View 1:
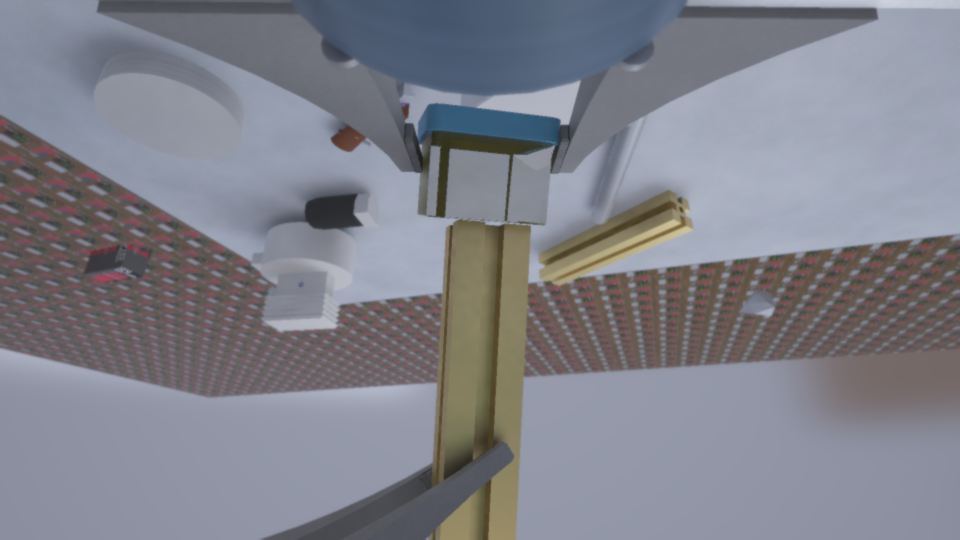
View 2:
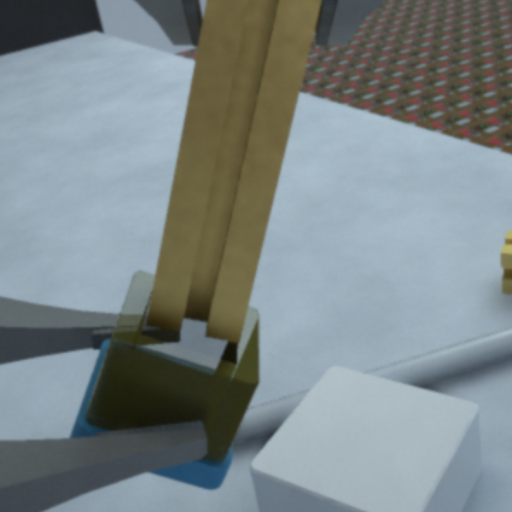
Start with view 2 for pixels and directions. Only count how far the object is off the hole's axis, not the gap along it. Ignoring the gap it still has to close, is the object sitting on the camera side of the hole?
No

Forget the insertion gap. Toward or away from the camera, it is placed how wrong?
Too far away from the camera

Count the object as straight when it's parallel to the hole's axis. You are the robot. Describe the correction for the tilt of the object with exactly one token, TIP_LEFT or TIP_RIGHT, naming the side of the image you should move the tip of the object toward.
TIP_LEFT

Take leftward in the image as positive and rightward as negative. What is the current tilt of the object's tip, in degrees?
-8°

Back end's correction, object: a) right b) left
a
